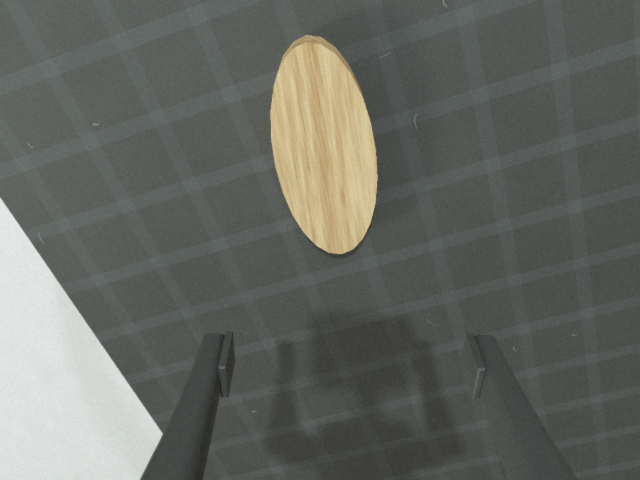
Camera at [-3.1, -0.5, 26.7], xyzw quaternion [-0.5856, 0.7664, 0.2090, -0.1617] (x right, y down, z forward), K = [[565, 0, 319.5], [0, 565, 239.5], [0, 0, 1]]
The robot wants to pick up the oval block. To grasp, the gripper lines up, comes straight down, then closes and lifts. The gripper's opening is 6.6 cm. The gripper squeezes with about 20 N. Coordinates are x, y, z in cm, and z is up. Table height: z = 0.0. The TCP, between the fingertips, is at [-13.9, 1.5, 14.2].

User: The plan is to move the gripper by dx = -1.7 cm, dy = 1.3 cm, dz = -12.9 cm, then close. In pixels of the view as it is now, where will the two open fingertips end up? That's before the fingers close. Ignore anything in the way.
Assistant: [253, 204] and [384, 205]

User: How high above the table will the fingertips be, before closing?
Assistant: 1.3 cm

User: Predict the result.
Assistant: It's held firmly, and lifts cleanly.
